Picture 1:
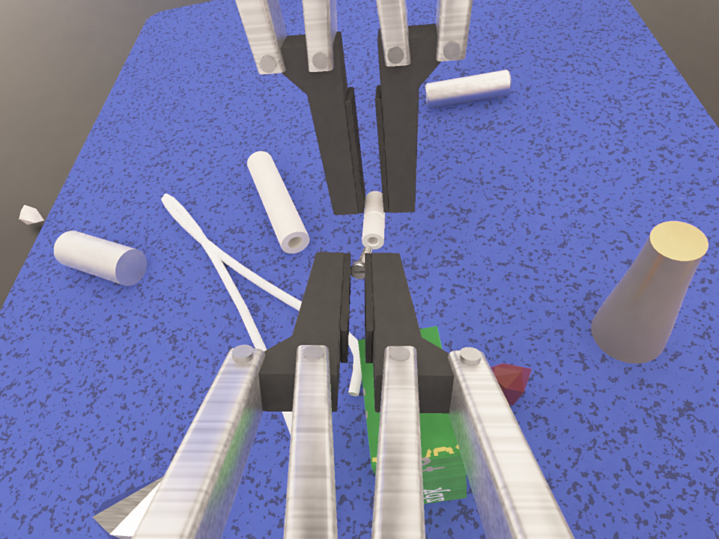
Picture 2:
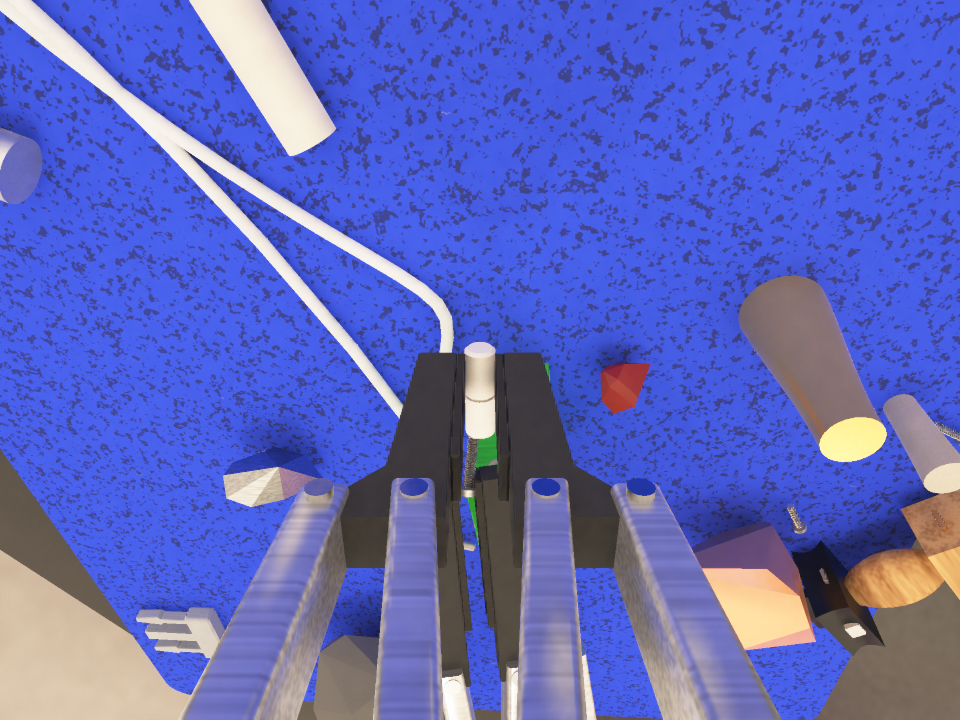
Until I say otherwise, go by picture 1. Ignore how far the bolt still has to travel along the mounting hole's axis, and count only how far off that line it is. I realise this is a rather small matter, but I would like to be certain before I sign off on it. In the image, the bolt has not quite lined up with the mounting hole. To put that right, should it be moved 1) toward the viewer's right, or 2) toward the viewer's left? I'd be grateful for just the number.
1
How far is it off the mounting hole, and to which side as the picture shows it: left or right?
1.6 mm to the left
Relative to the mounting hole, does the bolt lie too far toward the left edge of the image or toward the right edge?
It lies too far toward the left edge.
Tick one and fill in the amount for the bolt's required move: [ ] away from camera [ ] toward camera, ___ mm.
Toward camera, 1.3 mm
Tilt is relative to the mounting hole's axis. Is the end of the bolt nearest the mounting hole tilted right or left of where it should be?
right
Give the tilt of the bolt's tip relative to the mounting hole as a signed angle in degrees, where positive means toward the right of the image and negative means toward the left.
+8°
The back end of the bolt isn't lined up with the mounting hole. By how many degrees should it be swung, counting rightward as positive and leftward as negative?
+8°
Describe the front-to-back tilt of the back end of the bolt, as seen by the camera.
Leaning toward the camera
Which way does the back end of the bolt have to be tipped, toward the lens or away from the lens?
Away from the lens
